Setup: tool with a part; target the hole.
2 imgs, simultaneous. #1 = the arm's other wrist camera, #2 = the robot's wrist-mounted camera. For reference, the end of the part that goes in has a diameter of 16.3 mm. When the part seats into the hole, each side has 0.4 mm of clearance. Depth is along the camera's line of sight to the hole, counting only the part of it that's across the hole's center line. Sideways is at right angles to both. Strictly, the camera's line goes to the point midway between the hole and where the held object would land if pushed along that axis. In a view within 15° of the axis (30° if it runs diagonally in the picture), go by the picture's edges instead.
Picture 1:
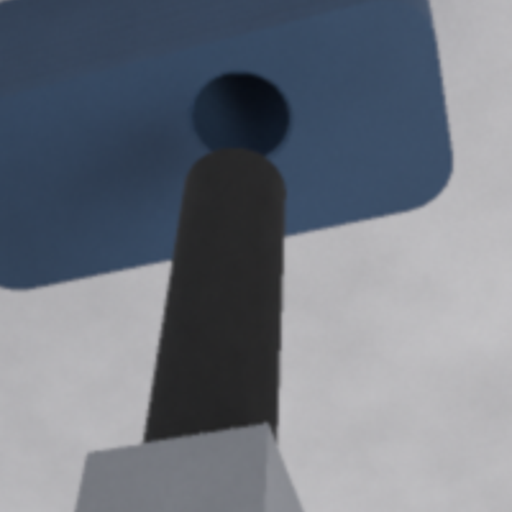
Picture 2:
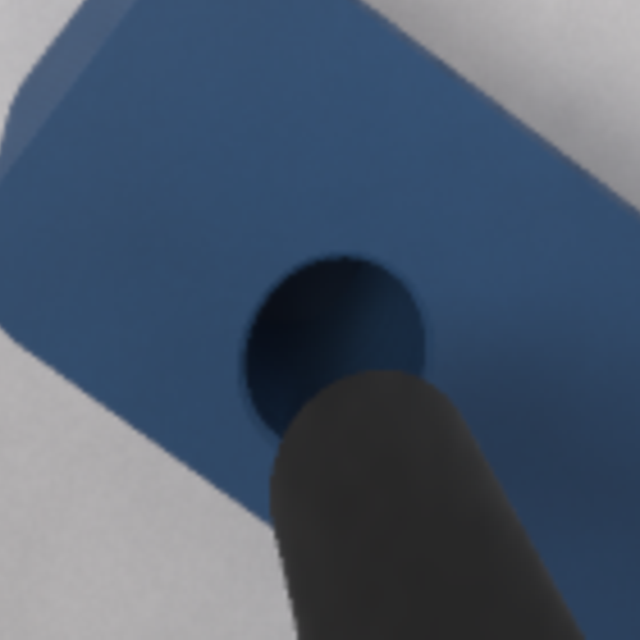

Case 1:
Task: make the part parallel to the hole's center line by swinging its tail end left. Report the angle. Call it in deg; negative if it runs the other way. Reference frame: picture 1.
0
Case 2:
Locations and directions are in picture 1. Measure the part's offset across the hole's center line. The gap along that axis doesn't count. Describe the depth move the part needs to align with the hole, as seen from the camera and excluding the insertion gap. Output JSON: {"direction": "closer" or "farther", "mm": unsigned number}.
{"direction": "farther", "mm": 0.9}
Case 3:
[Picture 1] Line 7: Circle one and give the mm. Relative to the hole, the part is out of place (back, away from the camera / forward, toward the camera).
Forward, toward the camera, 0.9 mm
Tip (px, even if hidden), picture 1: (235, 186)
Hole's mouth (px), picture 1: (240, 120)
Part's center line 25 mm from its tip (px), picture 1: (225, 286)
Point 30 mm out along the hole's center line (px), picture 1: (230, 222)
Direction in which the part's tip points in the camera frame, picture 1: [0.04, -0.75, 0.66]
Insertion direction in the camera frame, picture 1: [0.04, -0.75, 0.66]
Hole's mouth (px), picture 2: (337, 357)
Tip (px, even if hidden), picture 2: (369, 471)
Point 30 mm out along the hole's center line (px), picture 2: (403, 521)
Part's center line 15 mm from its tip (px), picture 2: (409, 574)
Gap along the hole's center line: 21.6 mm
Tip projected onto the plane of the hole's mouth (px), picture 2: (328, 361)
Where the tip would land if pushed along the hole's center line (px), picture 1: (242, 116)
